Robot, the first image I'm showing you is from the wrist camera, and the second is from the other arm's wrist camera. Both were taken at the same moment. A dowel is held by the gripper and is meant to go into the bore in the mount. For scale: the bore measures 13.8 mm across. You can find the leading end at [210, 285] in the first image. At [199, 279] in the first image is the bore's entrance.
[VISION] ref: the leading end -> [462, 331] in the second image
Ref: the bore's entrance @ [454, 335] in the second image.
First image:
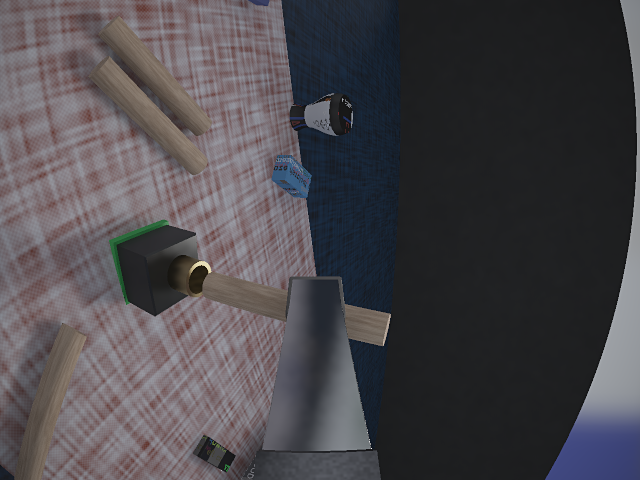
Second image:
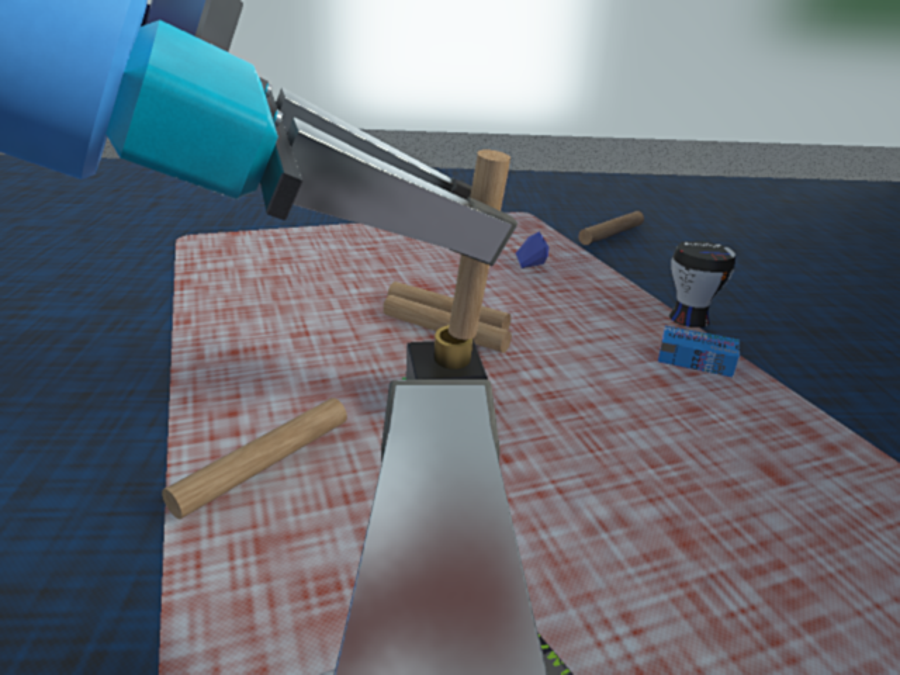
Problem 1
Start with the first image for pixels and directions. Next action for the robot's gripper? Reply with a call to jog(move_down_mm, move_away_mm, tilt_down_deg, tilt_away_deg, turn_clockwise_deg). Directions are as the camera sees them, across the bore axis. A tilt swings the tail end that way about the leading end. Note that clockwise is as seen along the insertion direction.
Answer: jog(-0.6, -4.3, 3, -3, 0)
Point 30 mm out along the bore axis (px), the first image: [250, 298]
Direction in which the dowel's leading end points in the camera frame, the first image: [-0.94, -0.17, 0.30]
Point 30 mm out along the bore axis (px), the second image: [458, 279]
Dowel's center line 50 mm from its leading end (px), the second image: [480, 231]
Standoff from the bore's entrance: 4.4 mm
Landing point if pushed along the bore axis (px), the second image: [461, 339]
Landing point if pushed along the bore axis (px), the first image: [204, 282]
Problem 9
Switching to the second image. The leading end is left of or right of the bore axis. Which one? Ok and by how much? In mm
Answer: Right, 3.7 mm
